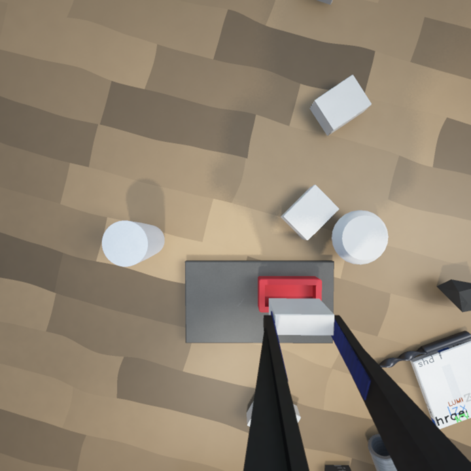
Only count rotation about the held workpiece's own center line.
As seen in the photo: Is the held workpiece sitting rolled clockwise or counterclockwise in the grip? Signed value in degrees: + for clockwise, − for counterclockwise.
0
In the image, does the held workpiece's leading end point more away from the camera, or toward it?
Away
